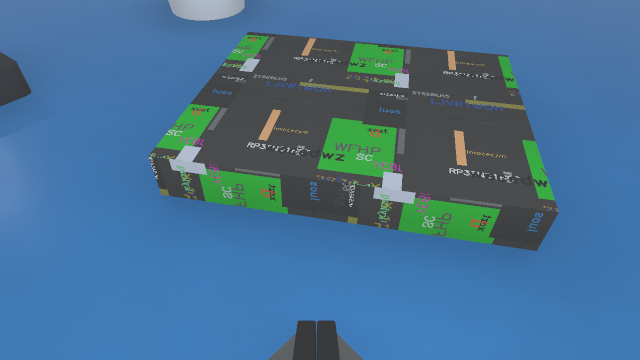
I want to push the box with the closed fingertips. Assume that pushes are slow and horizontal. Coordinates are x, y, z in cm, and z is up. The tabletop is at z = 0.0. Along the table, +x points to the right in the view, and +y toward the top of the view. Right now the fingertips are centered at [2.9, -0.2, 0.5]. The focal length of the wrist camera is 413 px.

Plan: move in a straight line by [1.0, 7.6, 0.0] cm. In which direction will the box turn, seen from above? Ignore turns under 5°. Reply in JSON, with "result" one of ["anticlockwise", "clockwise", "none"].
{"result": "none"}

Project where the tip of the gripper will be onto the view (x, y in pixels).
[338, 175]

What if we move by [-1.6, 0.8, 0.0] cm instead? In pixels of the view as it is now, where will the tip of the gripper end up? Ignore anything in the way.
[267, 310]

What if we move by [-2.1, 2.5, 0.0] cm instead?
[257, 268]

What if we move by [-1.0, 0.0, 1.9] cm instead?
[283, 300]
